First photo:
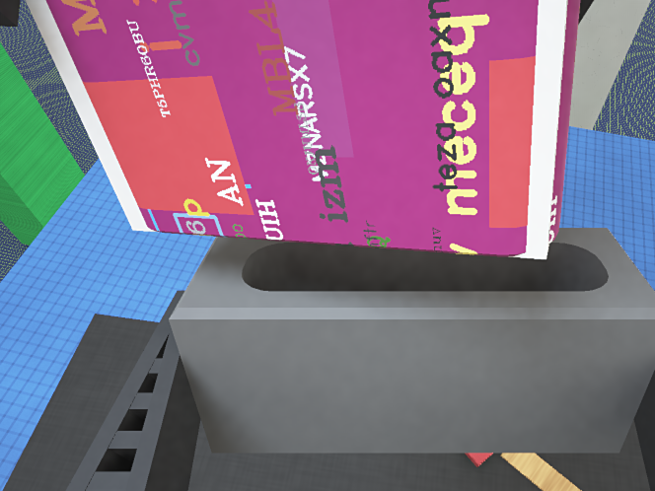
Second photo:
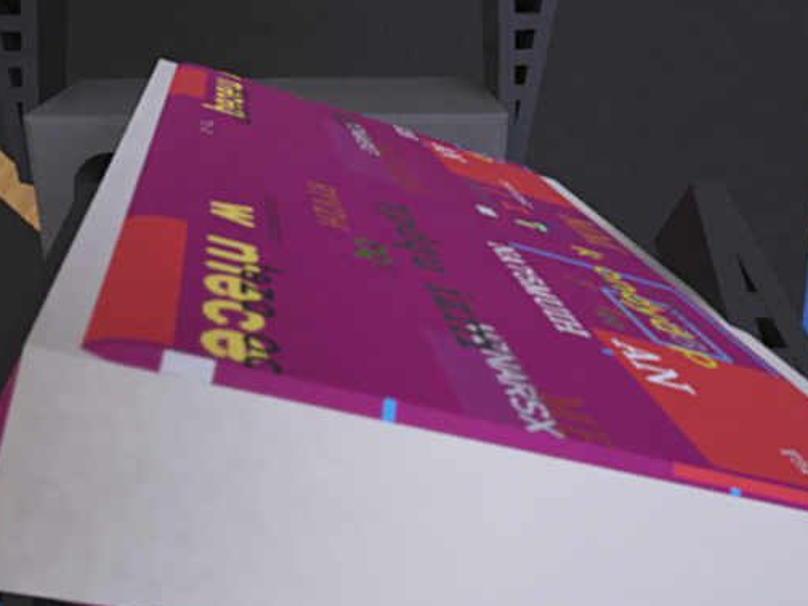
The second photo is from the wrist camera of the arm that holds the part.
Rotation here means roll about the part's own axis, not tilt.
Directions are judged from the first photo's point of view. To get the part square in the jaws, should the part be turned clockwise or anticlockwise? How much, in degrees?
anticlockwise, 19.0°
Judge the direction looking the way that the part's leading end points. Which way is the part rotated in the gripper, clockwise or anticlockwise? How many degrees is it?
clockwise, 19.0°
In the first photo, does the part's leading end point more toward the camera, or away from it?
away
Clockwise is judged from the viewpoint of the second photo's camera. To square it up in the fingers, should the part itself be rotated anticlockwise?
yes
